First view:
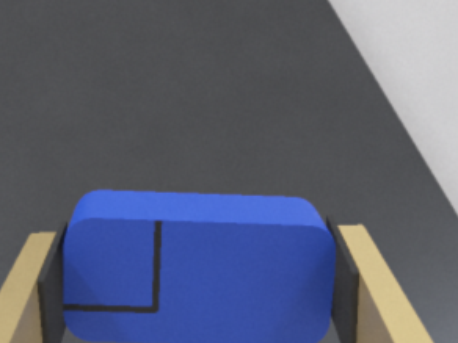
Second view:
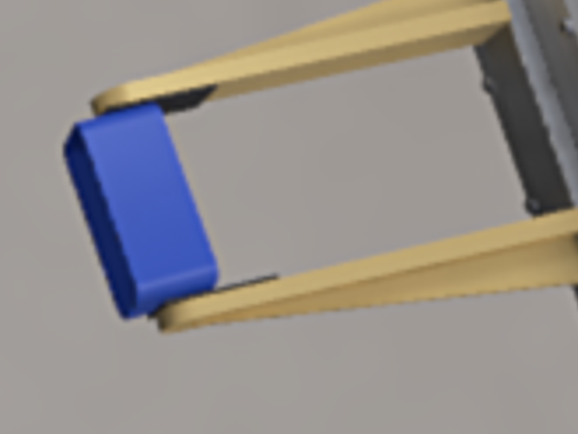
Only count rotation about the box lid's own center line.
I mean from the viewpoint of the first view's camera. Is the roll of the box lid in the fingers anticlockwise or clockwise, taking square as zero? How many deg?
Clockwise, 4 degrees
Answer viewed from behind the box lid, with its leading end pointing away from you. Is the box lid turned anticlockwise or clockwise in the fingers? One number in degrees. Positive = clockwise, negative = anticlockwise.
4
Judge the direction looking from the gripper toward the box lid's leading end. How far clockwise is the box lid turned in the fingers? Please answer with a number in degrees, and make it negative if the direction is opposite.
4
